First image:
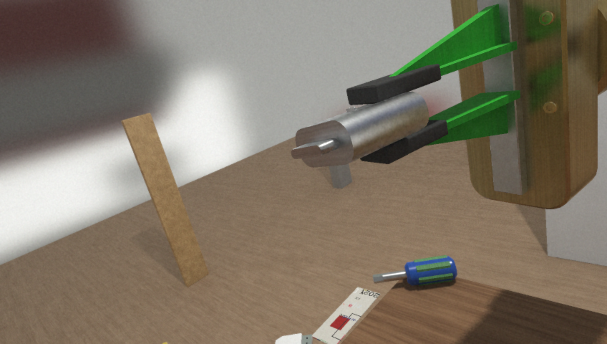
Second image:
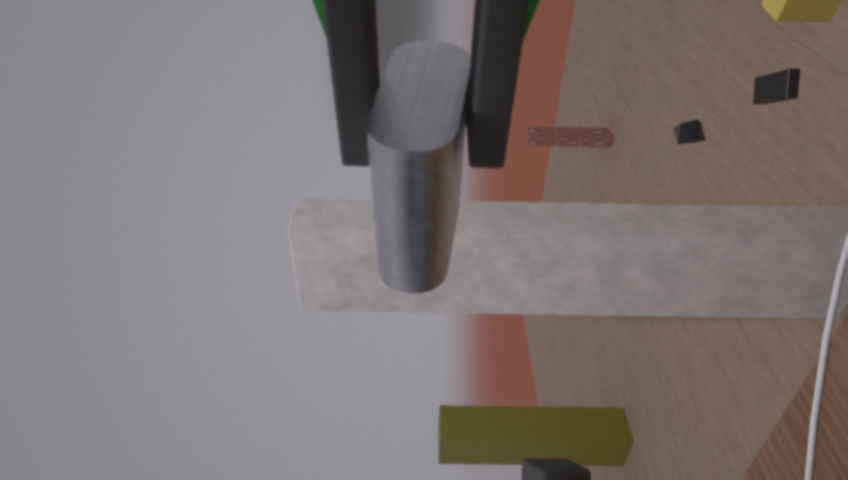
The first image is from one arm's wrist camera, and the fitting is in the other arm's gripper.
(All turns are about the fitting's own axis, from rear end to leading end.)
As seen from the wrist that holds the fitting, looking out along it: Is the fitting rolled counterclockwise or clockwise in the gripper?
Clockwise
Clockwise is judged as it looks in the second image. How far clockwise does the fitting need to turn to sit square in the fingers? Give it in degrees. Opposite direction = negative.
-9
